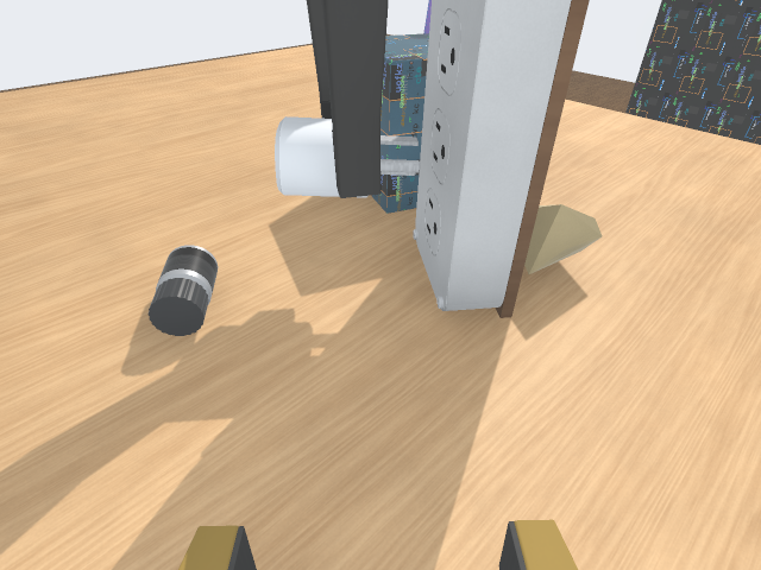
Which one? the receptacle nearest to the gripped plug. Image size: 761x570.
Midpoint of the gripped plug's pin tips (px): [417, 161]
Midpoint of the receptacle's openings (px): [439, 146]
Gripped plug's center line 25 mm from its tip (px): [356, 158]
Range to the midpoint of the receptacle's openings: 19.9 cm
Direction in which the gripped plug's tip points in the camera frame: [1.00, 0.02, 0.08]
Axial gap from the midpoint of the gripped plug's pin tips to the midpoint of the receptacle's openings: 8 mm
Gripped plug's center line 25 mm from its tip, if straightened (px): [356, 163]
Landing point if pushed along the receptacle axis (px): [437, 160]
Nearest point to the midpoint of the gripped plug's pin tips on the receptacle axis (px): [419, 147]
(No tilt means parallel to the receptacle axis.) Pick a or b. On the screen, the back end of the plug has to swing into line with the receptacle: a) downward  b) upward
a
